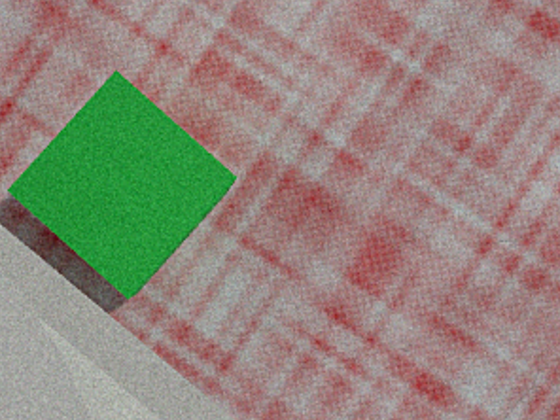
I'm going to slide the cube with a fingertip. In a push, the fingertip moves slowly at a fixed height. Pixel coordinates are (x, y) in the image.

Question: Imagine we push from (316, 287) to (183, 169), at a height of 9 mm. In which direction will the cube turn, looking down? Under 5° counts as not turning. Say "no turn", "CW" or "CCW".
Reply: CCW
